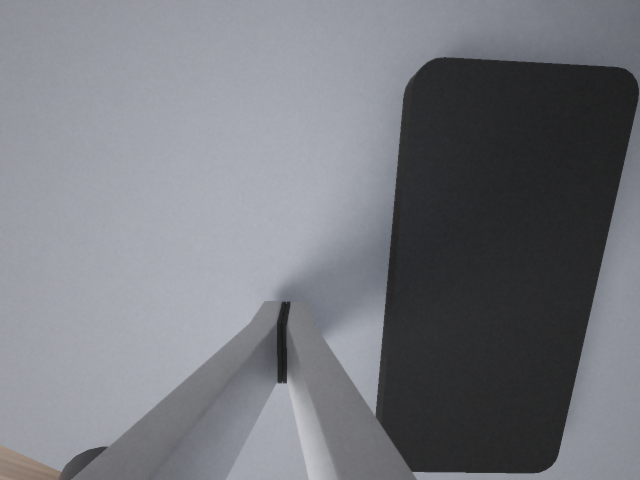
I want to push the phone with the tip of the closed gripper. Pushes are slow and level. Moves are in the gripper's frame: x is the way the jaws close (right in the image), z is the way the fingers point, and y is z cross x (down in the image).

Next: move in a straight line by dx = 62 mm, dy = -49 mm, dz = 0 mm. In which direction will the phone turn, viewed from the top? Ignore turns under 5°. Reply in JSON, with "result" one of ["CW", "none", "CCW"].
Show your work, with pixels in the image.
The push goes from [286, 328] to [448, 210].
In the image, it goes mostly right.
The center of mass is at [487, 290].
The push's line passes above the center of mass.
Pushing right, above the center of mass, turns it clockwise.
Answer: {"result": "CW"}
